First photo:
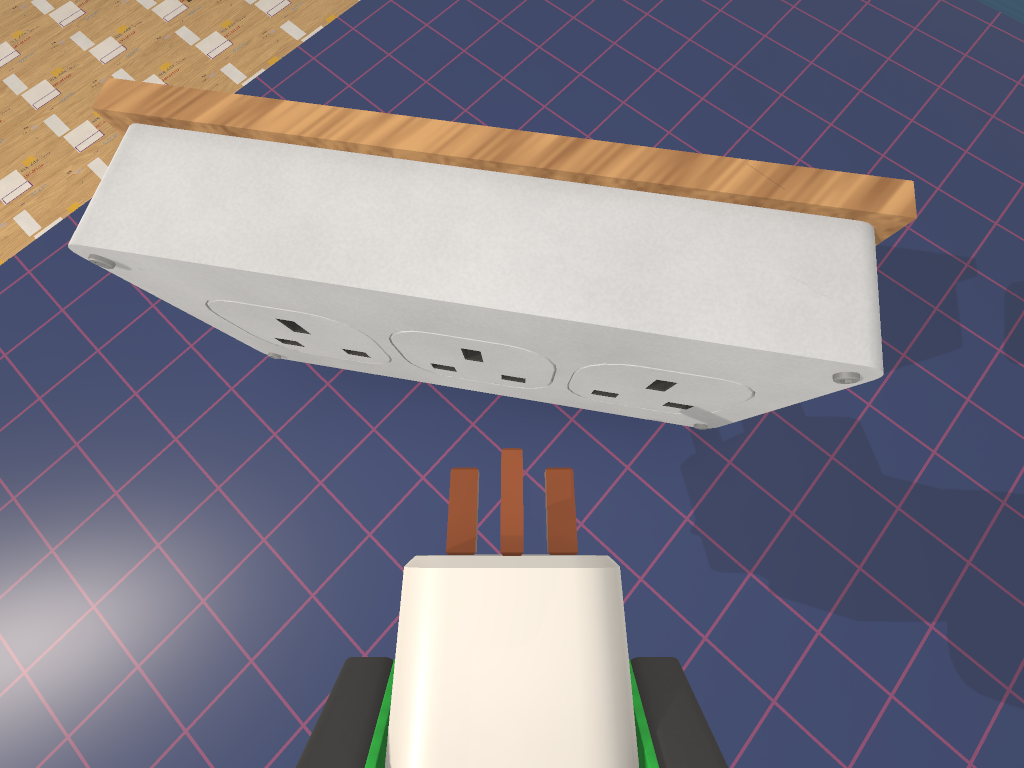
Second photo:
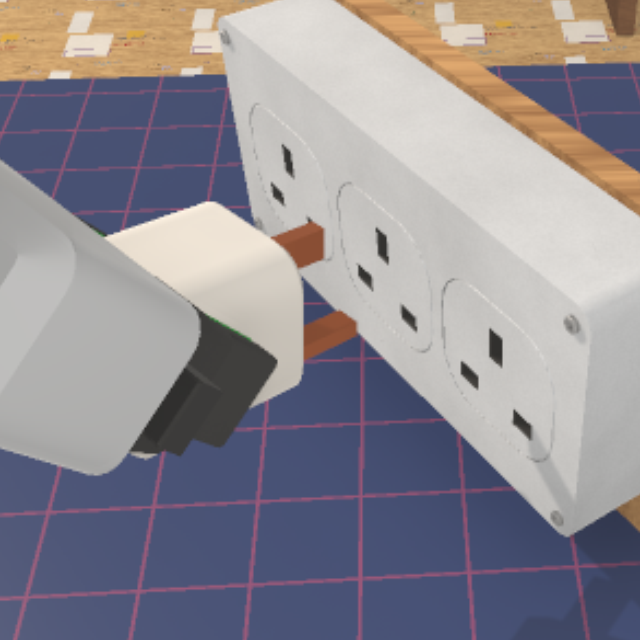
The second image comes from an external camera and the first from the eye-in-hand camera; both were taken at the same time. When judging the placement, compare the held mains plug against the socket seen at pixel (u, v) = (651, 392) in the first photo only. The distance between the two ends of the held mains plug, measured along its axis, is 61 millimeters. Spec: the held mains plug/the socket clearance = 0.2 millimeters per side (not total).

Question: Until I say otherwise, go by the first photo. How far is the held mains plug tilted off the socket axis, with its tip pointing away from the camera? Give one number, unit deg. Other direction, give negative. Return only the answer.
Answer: 7
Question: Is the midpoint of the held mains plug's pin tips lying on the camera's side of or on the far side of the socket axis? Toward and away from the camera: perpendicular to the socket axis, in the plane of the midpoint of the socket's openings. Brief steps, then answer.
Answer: The first photo: tip at x=511, y=460, socket at x=651, y=392
The second photo: tip at x=319, y=267, socket at x=495, y=371
Let g be the gap along the axis, d the offset away from the first photo's camera, and s the offset to the right in the first photo
s ≈ -30.9 mm
In the first photo it looks 17.0 mm out along the axis: 0.96 g + 0.27 d + 0.04 s = 17.0
In the second photo it looks -40.5 mm across the axis (down is positive): 0.76 d + 0.64 s = -40.5
Solving: g = 26.7 mm, d = -27.3 mm
So: camera's side
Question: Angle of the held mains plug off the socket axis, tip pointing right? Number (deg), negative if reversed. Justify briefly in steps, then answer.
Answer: Tip at x=511, y=460
50 mm back along its center line: x=511, y=760
If it were straight, that would be at x=465, y=733
The difference has a component of 54.9 px right
At about 5.77 px/mm, that's 54.9 / 5.77 = 9.5 mm
Its back end leans asin(9.5 / 50) = 11° that way, so its tip points left
So: -11
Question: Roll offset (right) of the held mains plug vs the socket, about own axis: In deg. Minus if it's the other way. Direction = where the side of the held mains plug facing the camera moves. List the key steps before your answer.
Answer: Across its tip, its midline runs from x=446, y=460 to x=577, y=460
Matched to the socket, that would run from x=446, y=460 to x=577, y=460
So it's rolled about 0°
So: 0
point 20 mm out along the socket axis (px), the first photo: x=645, y=464
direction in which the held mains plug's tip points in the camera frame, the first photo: [0.00, -0.92, 0.39]
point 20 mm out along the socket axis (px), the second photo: x=428, y=405
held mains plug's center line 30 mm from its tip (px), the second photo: x=214, y=311
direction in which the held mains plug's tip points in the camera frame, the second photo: [0.68, -0.43, 0.60]
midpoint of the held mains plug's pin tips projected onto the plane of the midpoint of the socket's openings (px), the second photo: x=412, y=228
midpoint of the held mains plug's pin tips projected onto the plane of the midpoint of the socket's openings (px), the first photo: x=531, y=346
